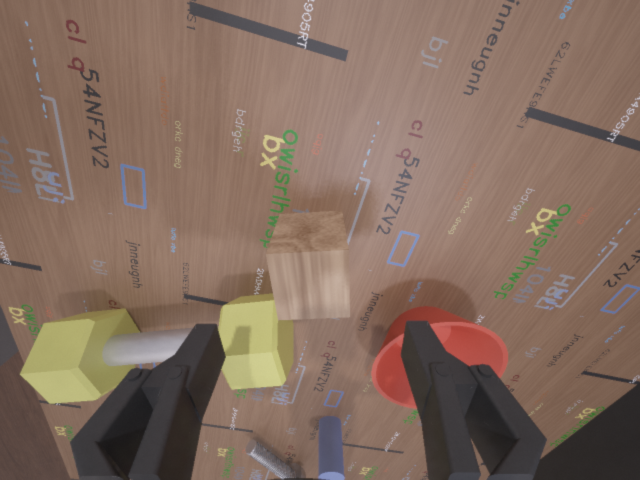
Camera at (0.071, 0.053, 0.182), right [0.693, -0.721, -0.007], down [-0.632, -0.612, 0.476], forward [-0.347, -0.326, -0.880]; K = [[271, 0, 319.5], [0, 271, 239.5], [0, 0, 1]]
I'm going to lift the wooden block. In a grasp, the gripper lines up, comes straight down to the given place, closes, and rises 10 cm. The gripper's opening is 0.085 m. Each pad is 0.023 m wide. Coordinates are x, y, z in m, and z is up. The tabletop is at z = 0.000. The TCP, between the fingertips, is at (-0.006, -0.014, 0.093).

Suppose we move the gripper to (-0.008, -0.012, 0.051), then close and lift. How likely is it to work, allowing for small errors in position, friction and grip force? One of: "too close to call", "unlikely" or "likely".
likely

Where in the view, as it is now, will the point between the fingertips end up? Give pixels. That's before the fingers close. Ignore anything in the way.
(309, 283)

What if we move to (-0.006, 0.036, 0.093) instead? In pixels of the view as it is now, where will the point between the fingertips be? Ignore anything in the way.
(221, 279)

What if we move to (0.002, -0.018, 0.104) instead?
(329, 356)

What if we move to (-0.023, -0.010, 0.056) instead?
(289, 301)

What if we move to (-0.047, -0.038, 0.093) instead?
(292, 399)
